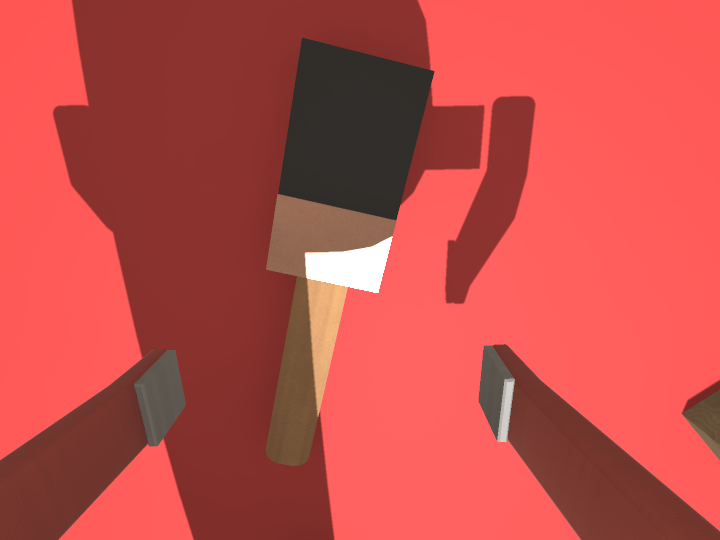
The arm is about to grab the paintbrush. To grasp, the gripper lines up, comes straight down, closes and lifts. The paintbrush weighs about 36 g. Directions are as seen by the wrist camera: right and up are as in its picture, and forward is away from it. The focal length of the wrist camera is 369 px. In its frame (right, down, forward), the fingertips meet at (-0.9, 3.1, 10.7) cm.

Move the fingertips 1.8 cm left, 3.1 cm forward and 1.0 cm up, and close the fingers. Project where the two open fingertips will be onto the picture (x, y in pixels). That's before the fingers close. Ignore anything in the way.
(172, 326) and (404, 323)

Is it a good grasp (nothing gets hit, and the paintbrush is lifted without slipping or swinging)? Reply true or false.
true
